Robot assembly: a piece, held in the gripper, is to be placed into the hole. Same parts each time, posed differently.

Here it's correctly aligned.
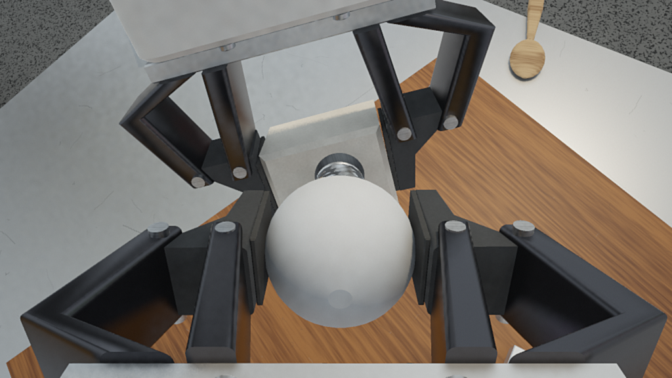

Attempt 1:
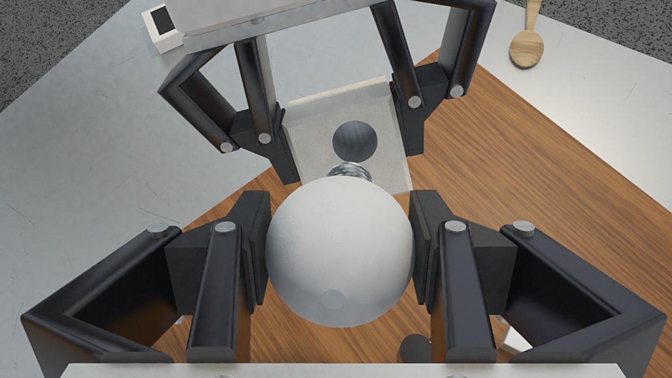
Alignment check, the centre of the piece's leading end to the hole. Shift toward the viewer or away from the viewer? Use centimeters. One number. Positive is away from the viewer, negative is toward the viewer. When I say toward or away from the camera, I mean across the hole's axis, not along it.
-0.43
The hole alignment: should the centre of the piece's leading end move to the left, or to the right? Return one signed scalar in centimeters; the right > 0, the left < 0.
0.30
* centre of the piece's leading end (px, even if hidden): (349, 183)

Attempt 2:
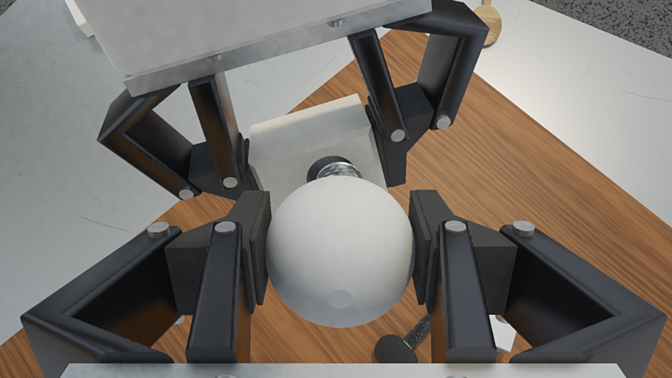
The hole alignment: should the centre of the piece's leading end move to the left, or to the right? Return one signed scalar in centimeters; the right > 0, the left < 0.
-0.22
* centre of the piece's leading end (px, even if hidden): (339, 183)

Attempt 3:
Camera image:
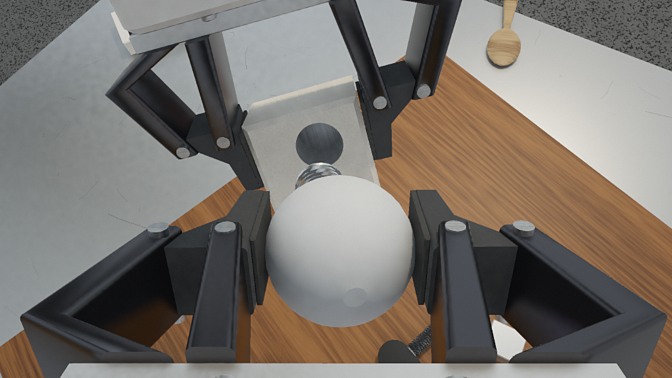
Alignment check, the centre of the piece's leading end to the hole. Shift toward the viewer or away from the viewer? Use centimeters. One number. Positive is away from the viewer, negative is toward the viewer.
-0.69
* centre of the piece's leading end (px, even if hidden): (319, 184)

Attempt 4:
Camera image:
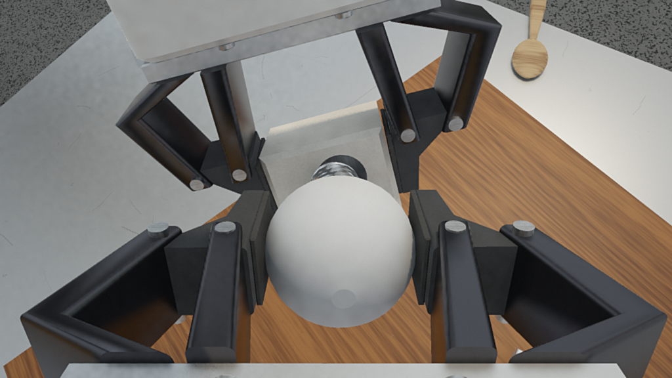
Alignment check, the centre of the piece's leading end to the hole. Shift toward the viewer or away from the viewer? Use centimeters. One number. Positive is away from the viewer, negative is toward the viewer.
-0.09
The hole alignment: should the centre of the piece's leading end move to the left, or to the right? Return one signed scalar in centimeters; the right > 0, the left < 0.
0.23
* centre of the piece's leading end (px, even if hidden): (334, 183)

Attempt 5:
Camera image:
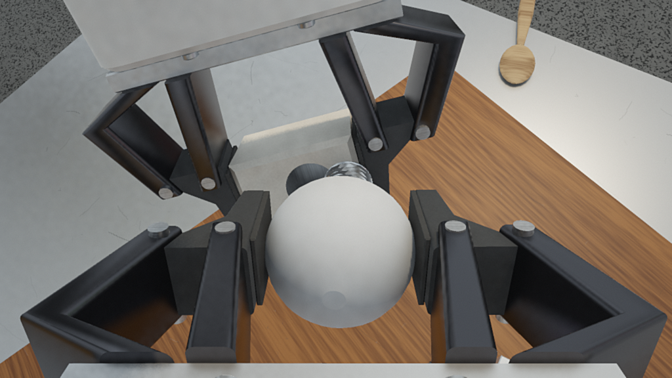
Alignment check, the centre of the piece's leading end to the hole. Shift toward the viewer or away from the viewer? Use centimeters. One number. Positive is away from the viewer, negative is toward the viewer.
0.25
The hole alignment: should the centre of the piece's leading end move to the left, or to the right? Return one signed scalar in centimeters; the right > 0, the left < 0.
-1.23
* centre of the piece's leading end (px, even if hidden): (348, 182)

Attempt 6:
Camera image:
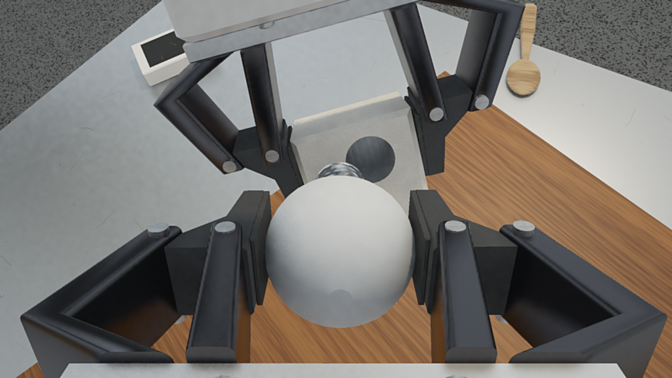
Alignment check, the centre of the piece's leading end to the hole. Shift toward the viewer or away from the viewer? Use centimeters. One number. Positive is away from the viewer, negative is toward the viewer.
-0.31
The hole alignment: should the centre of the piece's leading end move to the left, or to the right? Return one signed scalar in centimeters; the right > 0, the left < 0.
1.19
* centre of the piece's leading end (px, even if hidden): (339, 183)

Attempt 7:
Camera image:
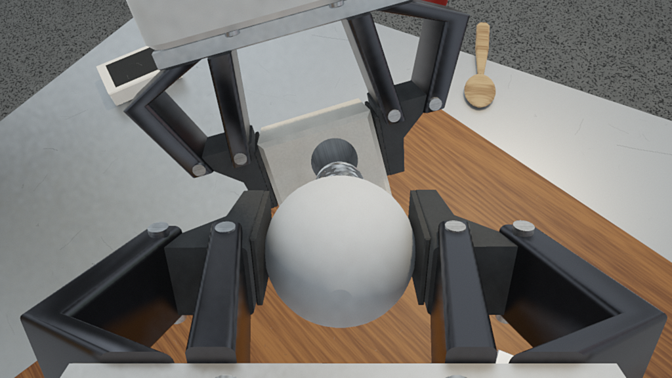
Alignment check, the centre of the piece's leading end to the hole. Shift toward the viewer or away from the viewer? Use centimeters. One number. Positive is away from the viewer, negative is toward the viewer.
-0.29
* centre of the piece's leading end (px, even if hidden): (339, 183)
